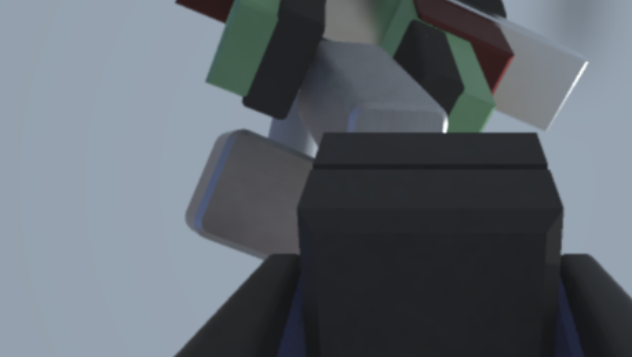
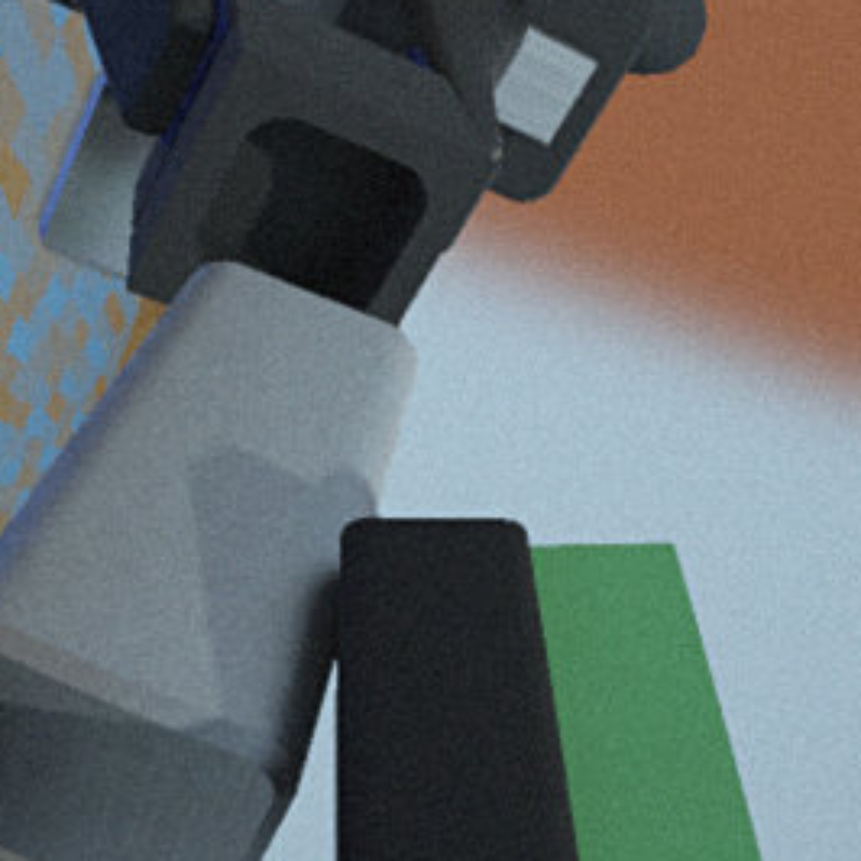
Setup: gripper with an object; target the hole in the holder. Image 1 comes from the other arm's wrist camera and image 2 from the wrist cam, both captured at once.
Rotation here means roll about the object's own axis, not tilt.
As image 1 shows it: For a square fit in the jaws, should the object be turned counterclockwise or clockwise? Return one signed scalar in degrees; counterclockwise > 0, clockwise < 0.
-16.8
